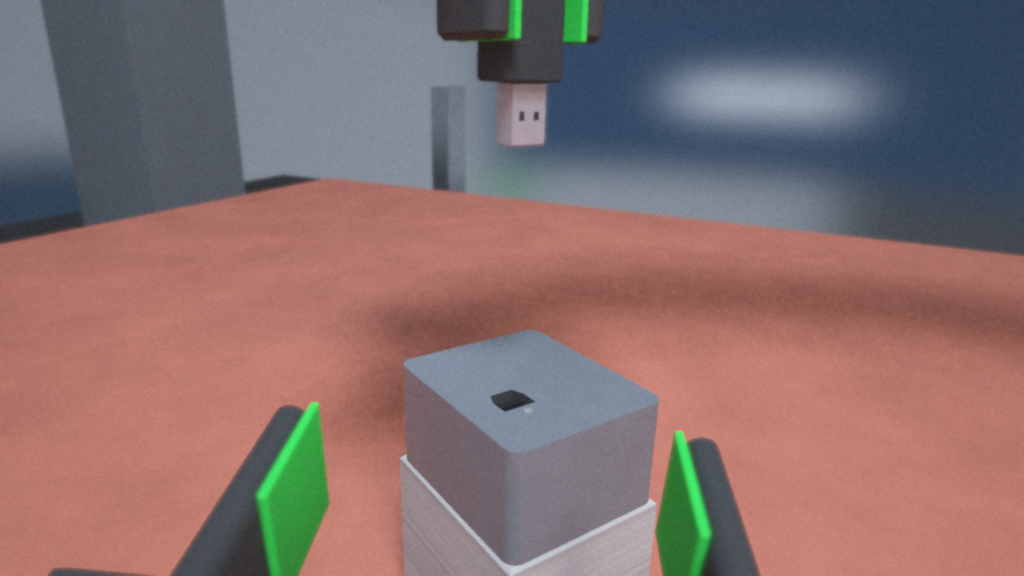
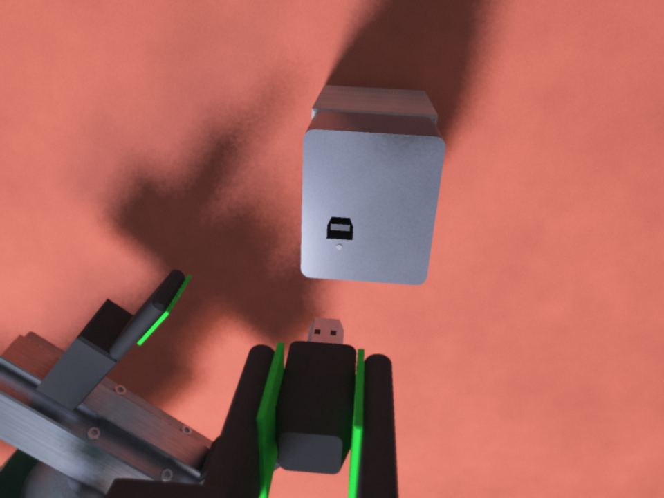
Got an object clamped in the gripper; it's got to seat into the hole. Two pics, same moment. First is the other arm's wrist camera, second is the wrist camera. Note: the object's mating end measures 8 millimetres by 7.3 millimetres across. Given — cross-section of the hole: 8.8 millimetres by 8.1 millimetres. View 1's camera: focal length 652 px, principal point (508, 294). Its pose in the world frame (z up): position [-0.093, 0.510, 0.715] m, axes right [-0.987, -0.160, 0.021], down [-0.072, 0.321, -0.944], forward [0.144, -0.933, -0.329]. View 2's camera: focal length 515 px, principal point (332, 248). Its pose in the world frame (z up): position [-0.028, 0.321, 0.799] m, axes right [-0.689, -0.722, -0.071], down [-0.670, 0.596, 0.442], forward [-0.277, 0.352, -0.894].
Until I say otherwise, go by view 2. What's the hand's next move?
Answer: It's lined up and straight, so slide it straight in.
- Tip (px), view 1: (517, 143)
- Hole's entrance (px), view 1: (510, 399)
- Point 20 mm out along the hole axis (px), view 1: (512, 320)
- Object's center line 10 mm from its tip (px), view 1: (518, 92)
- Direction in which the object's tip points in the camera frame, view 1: [-0.02, 0.94, 0.33]
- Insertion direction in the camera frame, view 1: [-0.02, 0.94, 0.33]
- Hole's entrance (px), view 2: (340, 228)
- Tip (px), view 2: (326, 330)
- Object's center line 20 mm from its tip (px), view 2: (318, 389)
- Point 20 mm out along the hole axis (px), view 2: (336, 255)
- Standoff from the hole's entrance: 0.0586 m
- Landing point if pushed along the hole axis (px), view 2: (340, 228)
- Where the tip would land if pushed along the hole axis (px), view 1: (511, 399)
